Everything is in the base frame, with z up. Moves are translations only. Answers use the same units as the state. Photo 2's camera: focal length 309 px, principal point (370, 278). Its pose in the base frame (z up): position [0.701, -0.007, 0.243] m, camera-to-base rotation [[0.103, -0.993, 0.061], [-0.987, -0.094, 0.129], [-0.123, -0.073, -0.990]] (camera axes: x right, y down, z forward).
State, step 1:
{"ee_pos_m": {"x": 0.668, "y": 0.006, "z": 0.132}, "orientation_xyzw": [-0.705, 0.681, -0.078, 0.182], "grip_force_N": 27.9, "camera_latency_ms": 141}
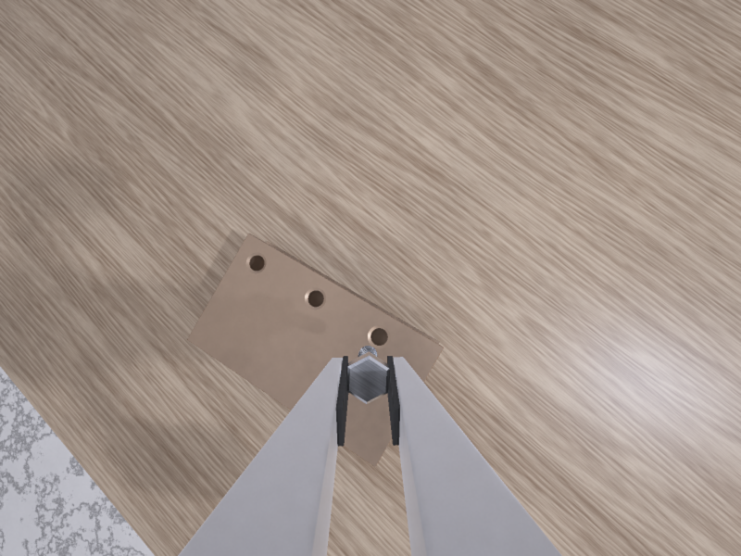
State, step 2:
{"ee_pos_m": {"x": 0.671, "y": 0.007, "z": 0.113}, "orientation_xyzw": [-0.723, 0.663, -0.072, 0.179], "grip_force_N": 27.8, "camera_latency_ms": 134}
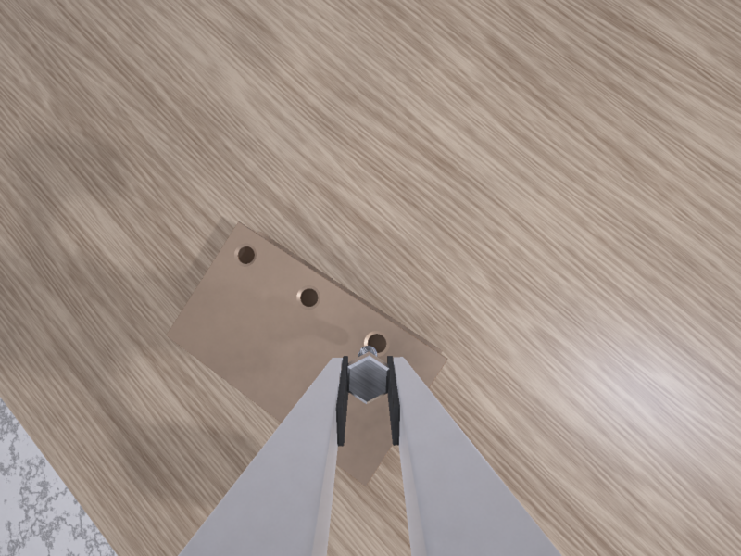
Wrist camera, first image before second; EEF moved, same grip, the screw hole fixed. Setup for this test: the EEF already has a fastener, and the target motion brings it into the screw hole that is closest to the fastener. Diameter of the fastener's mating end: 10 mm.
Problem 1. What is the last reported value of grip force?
27.8 N
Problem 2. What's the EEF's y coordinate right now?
0.007 m
